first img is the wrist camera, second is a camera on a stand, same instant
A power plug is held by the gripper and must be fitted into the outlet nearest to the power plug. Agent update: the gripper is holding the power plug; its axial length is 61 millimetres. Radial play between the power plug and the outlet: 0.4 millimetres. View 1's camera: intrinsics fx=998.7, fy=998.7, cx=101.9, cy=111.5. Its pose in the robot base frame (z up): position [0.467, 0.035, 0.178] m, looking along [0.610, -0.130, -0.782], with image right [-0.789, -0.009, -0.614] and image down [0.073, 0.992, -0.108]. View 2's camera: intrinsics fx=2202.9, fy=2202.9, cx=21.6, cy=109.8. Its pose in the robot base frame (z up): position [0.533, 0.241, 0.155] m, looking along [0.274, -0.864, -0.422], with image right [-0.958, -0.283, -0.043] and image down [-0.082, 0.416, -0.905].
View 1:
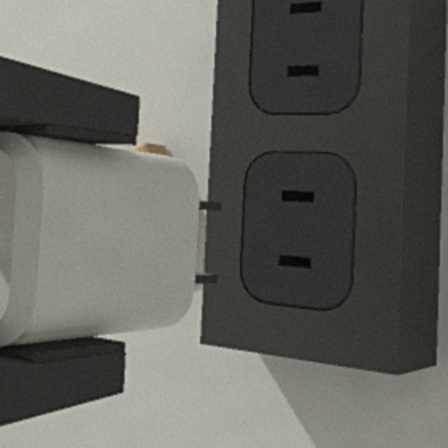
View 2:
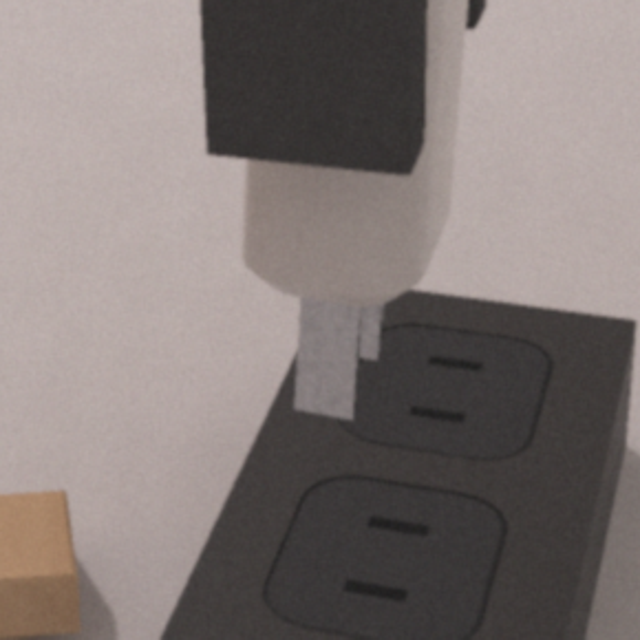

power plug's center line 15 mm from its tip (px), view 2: (345, 264)
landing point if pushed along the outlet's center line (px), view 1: (270, 242)
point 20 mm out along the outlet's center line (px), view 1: (244, 227)
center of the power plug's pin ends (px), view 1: (205, 241)
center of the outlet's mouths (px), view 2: (387, 557)
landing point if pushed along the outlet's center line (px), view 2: (334, 564)

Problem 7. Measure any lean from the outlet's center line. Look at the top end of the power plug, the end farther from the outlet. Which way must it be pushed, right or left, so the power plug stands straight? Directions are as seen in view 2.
Left

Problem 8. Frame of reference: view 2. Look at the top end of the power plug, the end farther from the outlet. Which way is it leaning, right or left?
Right

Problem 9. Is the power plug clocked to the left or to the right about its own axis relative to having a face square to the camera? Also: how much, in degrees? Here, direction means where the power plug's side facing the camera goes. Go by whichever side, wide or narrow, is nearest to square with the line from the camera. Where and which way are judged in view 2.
10.9° left
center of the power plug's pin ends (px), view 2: (338, 383)
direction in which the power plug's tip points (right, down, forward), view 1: [0.59, 0.11, 0.80]

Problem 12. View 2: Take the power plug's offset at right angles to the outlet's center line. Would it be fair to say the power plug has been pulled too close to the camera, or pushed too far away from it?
pulled
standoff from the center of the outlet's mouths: 24 mm
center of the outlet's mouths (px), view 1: (296, 228)
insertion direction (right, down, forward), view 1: [0.61, 0.11, 0.78]
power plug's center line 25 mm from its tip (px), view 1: (126, 239)

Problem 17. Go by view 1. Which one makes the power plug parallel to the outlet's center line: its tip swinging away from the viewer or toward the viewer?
toward

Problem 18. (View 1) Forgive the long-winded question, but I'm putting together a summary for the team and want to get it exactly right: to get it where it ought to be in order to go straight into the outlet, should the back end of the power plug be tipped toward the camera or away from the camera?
Away

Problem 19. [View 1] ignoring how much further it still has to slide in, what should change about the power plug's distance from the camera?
make it closer

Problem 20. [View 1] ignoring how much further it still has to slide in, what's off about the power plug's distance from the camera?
it's too far
